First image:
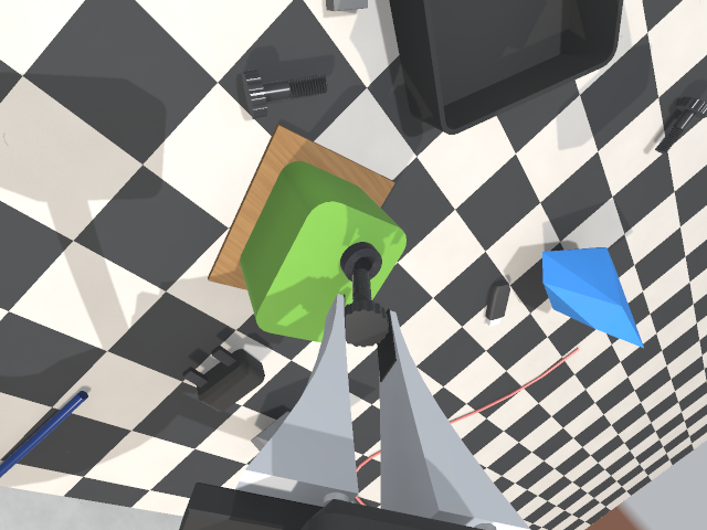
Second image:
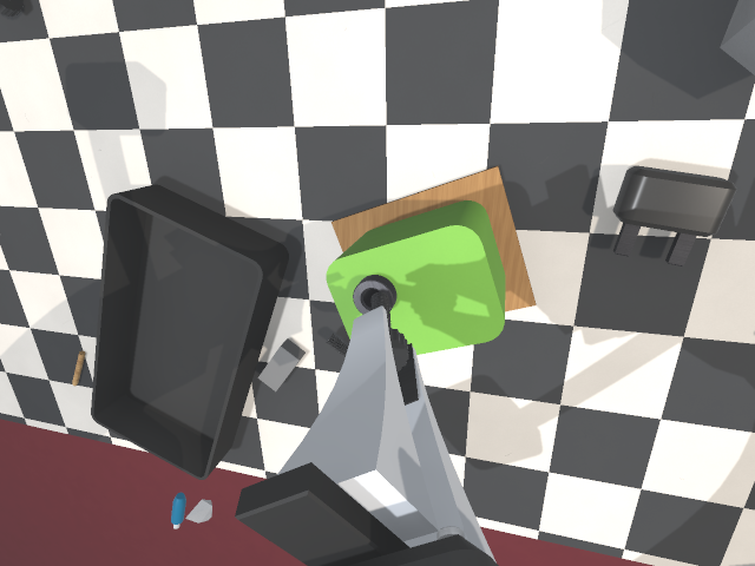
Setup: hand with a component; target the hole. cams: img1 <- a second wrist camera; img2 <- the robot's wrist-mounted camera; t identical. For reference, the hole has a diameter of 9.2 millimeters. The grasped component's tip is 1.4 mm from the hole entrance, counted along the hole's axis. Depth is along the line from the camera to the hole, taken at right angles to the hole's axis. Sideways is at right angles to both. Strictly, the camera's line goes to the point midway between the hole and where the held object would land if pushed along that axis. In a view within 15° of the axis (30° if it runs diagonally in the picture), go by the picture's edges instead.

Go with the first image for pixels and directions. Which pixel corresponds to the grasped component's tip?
(360, 275)
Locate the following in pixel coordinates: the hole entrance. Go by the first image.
(364, 266)
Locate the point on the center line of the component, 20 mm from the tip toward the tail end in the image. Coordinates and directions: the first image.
(362, 303)
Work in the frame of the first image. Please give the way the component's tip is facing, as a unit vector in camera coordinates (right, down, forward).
[0.00, -0.57, 0.82]
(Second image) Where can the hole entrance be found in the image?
(372, 299)
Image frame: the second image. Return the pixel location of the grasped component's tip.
(380, 299)
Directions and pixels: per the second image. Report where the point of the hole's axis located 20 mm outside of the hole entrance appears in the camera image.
(358, 320)
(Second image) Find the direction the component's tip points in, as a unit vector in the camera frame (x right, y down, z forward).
[0.00, -0.57, 0.82]
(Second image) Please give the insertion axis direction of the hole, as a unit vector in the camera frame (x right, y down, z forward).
[0.28, -0.37, 0.88]
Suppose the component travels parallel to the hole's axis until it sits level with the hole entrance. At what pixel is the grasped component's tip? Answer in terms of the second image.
(380, 297)
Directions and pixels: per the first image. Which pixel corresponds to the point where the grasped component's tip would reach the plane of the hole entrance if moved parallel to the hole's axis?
(359, 273)
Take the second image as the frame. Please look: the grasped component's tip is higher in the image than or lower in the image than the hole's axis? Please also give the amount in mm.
higher, 1.4 mm
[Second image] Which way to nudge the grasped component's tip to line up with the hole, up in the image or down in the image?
down
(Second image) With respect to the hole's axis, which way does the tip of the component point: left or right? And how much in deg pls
left, 16.0 deg
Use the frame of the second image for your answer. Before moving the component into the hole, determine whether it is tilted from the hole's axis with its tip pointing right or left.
left
